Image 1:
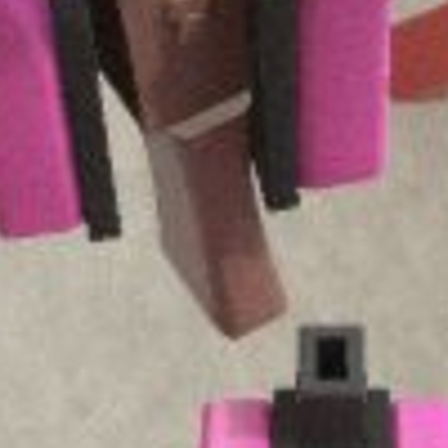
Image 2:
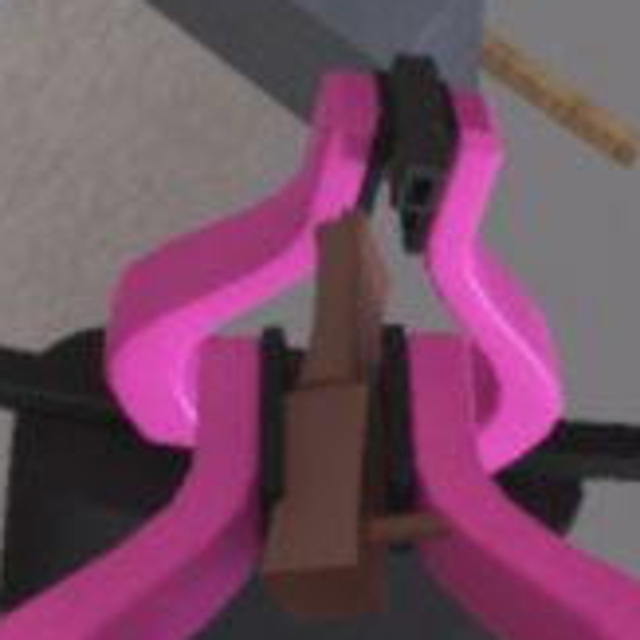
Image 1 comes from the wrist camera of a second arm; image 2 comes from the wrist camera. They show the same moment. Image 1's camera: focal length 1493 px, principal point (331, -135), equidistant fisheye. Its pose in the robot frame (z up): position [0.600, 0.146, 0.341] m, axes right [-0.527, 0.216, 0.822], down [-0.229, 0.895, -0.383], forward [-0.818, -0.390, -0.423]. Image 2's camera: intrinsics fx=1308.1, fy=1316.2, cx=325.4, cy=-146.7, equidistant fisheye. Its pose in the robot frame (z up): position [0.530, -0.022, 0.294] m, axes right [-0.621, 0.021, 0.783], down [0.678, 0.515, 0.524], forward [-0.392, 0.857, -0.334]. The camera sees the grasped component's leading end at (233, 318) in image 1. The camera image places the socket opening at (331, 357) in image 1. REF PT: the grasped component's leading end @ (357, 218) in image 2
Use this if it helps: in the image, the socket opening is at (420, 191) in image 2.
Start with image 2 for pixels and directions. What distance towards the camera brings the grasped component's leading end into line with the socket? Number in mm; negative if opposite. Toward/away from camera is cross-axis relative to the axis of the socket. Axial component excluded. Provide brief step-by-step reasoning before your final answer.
Image 2: tip at (357, 218), socket at (420, 191)
Image 1: tip at (233, 318), socket at (331, 357)
Let g be the gap along the axis, d the offset away from image 2's camera, and s the offset to the right in image 2
s ≈ -7.9 mm
In image 2 it looks 2.5 mm out along the axis: 0.7 g + 0.71 d + 0.02 s = 2.5
In image 1 it looks 3.3 mm out along the axis: 0.57 g - 0.78 d + 0.24 s = 3.3
Solving: g = 6.1 mm, d = -2.2 mm
Answer: -2.2
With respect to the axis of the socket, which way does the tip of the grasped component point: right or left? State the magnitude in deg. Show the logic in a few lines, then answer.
Tip at (357, 218)
50 mm back along its center line: (325, 583)
If it were straight, that would be at (372, 588)
The difference has a component of 46.4 px left
At about 10.72 px/mm, that's 46.4 / 10.72 = 4.3 mm
Its rear end leans asin(4.3 / 50) = 5° that way, so its tip points right
Answer: right, 5 degrees
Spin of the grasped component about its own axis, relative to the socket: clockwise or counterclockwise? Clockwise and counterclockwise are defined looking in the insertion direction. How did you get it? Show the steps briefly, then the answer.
Across its tip, its midline runs from (347, 220) to (366, 216)
Matched to the socket, that would run from (347, 216) to (367, 220)
So it's rolled about 31° counterclockwise
Answer: counterclockwise
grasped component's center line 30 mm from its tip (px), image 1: (175, 64)
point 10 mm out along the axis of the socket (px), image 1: (331, 288)
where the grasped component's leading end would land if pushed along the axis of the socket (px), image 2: (355, 183)
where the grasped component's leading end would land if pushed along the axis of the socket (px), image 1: (236, 359)
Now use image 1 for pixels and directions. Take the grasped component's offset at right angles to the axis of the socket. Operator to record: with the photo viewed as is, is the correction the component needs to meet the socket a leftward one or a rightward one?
Rightward
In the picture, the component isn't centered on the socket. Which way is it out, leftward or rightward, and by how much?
Leftward, 8.2 mm
